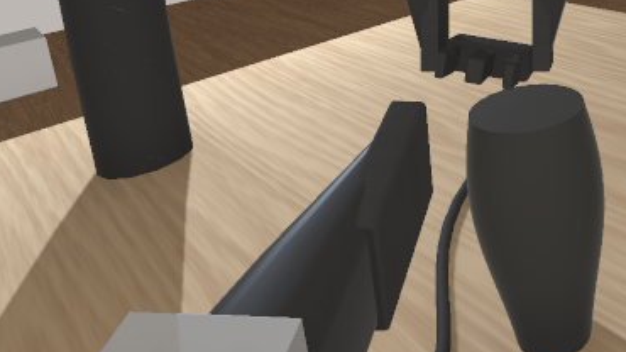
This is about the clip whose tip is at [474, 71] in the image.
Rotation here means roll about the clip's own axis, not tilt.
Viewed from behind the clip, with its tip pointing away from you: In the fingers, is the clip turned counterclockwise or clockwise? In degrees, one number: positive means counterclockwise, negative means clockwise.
9

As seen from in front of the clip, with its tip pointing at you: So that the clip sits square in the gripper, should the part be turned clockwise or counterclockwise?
counterclockwise

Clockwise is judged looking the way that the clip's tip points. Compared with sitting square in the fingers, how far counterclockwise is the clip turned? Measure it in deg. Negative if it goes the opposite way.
9

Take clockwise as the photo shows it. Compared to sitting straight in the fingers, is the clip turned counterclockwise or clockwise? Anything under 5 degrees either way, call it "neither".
clockwise
